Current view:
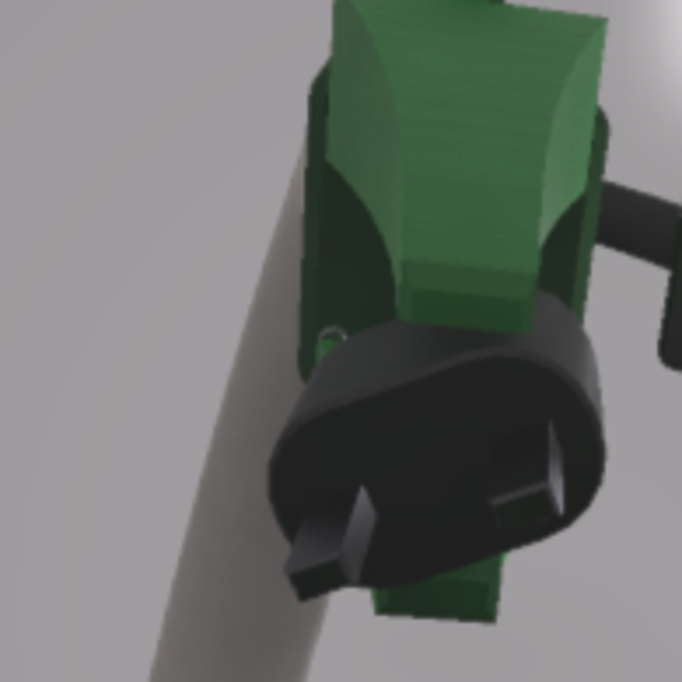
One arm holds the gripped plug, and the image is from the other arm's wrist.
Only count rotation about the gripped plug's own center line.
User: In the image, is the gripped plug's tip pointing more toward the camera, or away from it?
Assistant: toward
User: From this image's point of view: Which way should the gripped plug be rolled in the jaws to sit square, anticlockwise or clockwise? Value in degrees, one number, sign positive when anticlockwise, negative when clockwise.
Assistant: -27
